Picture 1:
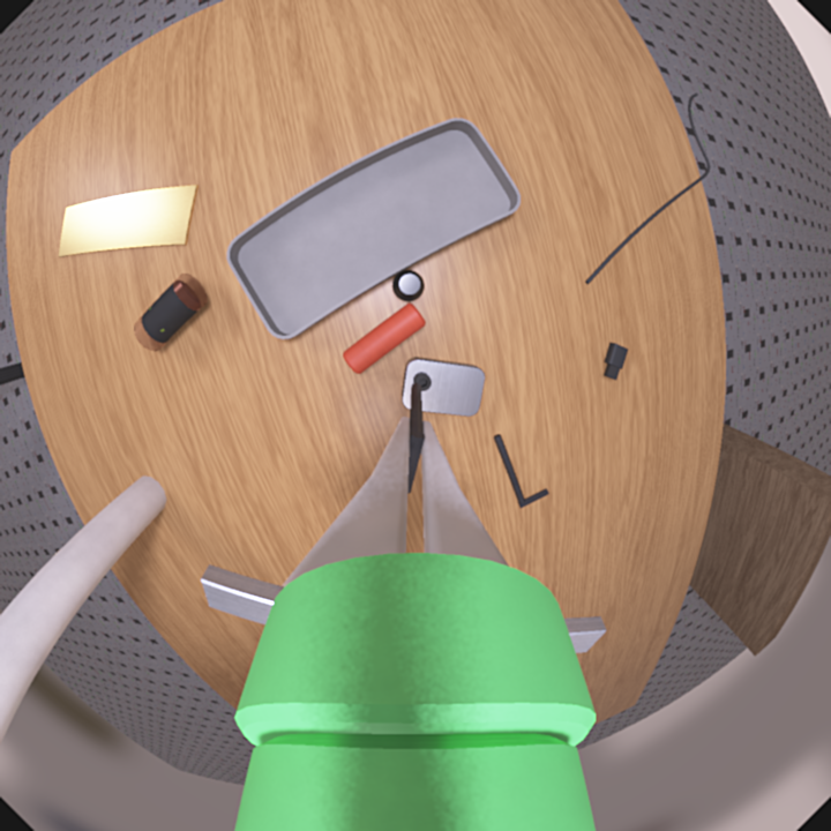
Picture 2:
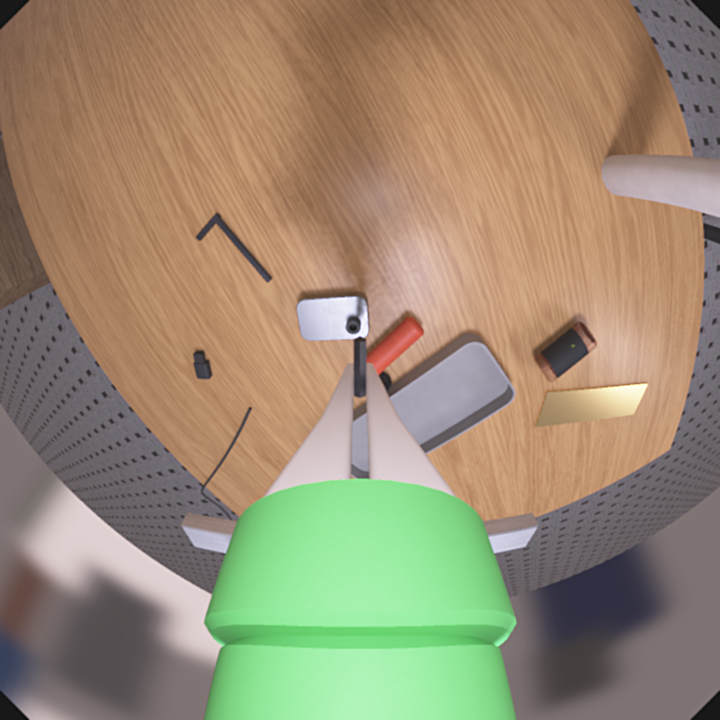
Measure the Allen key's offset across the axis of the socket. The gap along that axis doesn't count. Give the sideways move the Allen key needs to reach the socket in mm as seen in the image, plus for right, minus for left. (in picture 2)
-7 mm

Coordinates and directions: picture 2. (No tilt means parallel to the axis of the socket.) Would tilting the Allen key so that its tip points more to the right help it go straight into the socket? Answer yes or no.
yes

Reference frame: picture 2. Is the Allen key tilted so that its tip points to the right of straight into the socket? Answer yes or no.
no

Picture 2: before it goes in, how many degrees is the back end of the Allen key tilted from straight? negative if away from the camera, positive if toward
+8°

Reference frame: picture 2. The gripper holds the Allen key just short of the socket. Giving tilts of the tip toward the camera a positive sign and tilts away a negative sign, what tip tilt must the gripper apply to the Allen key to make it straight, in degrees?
+8°

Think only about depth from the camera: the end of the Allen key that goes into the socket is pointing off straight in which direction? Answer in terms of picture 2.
Away from the camera
